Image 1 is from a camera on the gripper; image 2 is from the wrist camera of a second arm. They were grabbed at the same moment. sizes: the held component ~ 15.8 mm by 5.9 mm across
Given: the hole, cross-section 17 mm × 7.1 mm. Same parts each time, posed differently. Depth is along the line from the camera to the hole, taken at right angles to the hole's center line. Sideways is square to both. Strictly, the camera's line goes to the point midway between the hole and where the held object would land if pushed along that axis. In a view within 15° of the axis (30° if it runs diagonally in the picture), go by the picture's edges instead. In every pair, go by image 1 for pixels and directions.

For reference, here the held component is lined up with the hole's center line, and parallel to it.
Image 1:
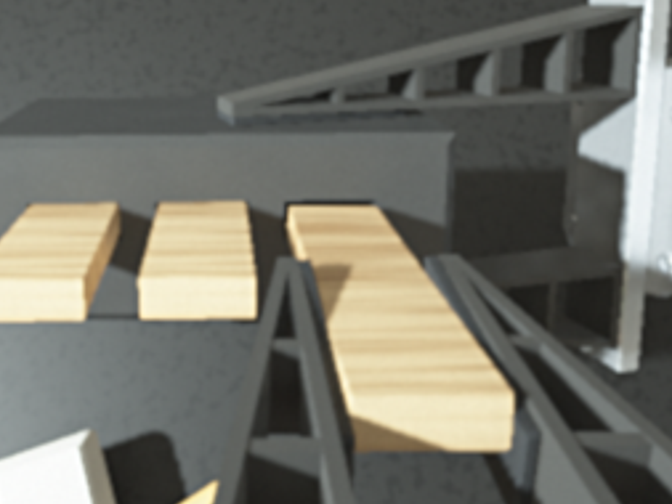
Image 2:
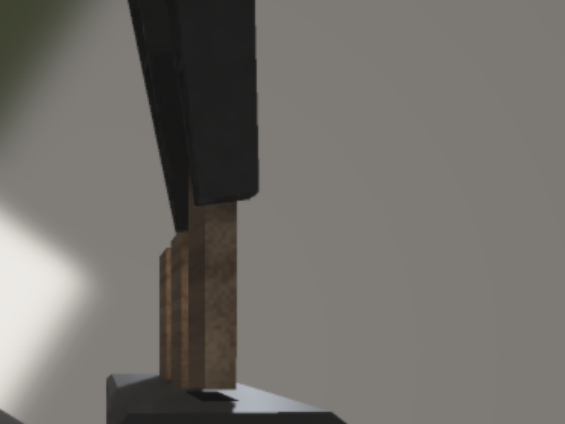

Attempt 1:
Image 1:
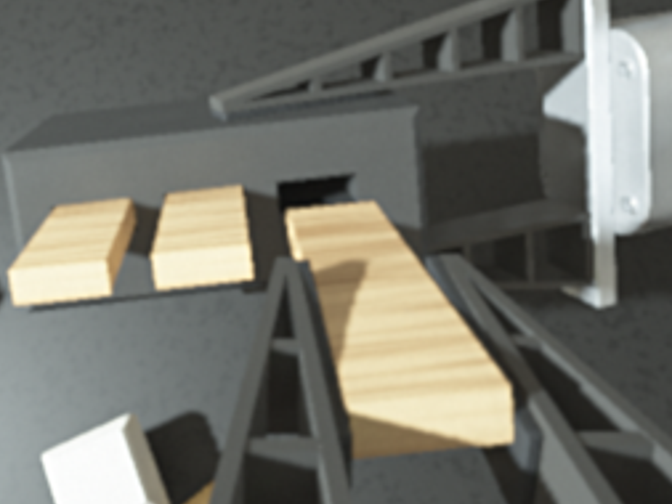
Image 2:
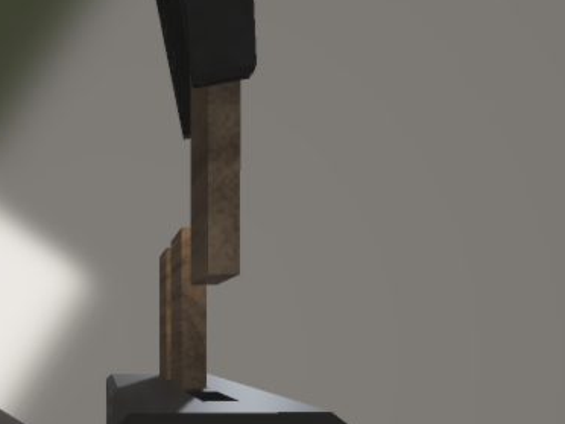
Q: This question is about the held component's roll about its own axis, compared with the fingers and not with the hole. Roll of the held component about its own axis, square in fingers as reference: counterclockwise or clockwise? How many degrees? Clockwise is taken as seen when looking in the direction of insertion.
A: Counterclockwise, 6 degrees
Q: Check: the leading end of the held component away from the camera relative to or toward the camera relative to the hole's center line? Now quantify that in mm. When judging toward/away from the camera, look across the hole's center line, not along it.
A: Toward, 0.6 mm
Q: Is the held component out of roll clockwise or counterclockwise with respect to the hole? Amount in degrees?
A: 0 degrees
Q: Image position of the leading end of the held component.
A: (332, 222)
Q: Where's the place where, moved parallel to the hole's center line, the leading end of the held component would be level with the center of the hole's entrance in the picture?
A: (316, 190)

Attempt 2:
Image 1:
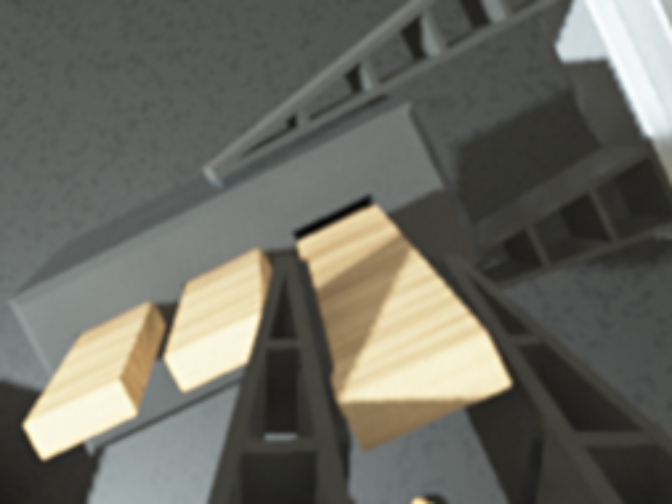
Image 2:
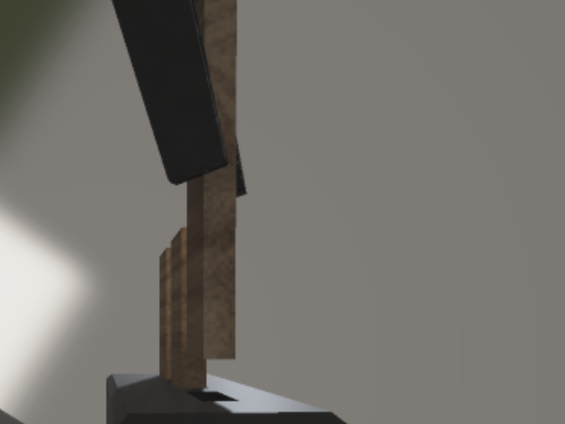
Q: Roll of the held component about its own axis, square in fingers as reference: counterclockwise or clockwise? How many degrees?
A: Counterclockwise, 26 degrees
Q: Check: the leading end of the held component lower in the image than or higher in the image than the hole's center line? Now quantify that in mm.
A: Lower, 0.2 mm
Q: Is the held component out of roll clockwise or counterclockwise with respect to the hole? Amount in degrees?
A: 0 degrees
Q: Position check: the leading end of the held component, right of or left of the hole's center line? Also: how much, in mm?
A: Right, 0.1 mm
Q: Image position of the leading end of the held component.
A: (343, 238)
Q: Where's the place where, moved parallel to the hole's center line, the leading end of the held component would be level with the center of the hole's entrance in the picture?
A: (339, 229)

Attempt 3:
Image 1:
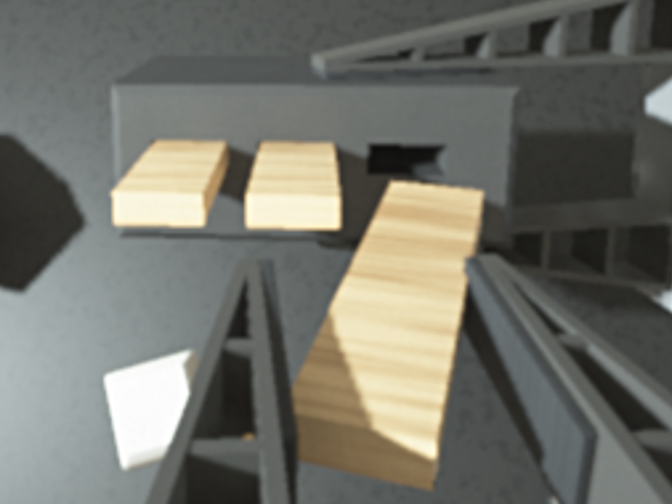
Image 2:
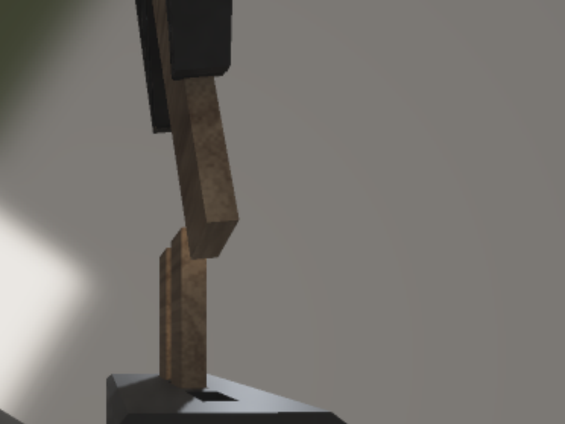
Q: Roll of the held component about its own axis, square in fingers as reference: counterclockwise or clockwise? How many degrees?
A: Counterclockwise, 1 degree
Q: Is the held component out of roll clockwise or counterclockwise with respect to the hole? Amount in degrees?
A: 0 degrees
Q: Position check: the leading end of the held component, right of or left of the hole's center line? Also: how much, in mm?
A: Right, 1.5 mm
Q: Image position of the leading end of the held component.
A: (435, 201)
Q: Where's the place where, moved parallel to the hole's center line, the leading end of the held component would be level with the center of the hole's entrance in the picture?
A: (414, 159)
